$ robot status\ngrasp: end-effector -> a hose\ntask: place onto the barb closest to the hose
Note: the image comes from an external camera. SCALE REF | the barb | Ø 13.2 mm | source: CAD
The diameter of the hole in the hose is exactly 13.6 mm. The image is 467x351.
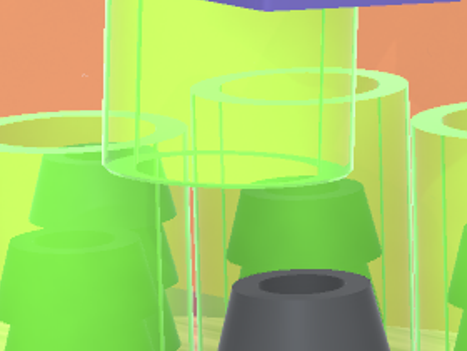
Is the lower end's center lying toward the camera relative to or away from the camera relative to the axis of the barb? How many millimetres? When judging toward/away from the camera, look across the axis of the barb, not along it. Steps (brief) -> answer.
Lower end at (227, 168), barb at (301, 284)
Gap along the axis ≈ 9.6 mm
Pushed straight on, it lands at (231, 297)
Its miss has a component of 10.8 px toward the camera
Scale that way ≈ 3.07 px/mm
Offset = 10.8 / 3.07 = 3.5 mm
Answer: toward, 3.5 mm
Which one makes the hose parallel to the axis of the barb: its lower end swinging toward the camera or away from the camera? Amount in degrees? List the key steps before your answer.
If it were straight, the hose would be seen about 79° from end-on
It's seen about 81° from end-on
Its rear end leans 81 - 79 = 2° away from the camera, so its lower end points toward the camera
Answer: away, 2°
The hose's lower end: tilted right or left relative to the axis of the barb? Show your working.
Lower end at (227, 168)
10 mm back along its center line: (231, 32)
If it were straight, that would be at (223, 33)
The difference has a component of 7.6 px right
At about 13.74 px/mm, that's 7.6 / 13.74 = 0.6 mm
Its rear end leans asin(0.6 / 10) = 3° that way, so its lower end points left
Answer: left
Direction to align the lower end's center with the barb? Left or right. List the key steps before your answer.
Lower end at (227, 168), barb at (301, 284)
Gap along the axis ≈ 9.6 mm
Pushed straight on, it lands at (231, 297)
Its miss has a component of 70.2 px left
Scale that way ≈ 13.54 px/mm
Offset = 70.2 / 13.54 = 5.2 mm
Answer: right
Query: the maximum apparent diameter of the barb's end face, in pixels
138 px
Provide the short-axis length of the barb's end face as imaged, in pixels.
31 px
